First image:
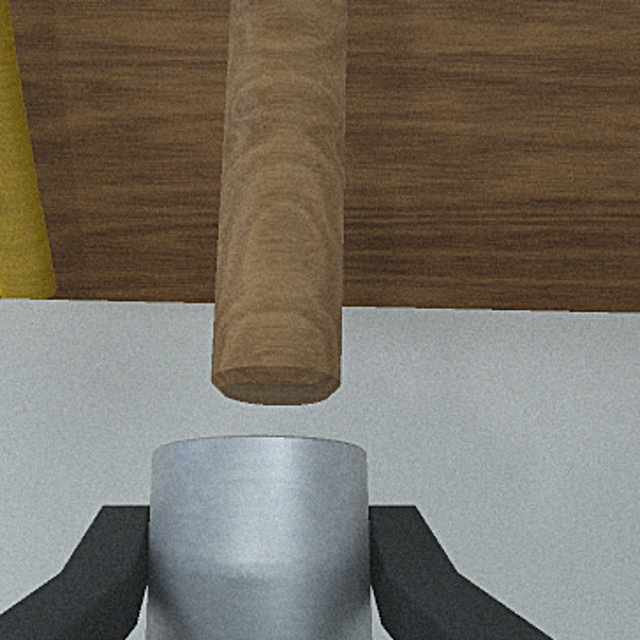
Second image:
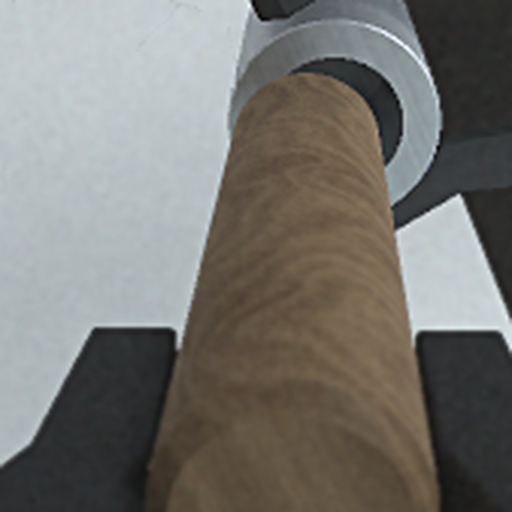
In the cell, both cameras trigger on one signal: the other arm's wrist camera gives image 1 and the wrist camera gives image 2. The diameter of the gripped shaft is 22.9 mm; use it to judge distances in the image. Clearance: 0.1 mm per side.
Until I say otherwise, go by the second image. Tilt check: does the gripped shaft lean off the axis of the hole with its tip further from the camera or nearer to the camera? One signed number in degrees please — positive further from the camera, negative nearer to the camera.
2
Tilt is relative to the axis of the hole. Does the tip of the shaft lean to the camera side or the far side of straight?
It leans to the far side, by 2°.
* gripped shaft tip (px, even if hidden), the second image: (305, 141)
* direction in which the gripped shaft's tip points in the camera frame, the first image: [-0.04, 0.98, -0.19]
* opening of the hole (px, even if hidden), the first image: (259, 453)
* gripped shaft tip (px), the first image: (275, 394)
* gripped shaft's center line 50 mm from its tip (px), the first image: (284, 137)
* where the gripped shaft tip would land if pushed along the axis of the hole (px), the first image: (275, 457)
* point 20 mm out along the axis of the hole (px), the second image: (336, 166)
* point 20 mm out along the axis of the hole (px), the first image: (259, 338)
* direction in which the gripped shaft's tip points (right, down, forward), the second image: [0.04, -0.33, 0.94]
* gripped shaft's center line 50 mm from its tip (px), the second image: (301, 266)
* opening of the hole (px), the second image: (333, 124)
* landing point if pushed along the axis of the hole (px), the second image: (306, 119)
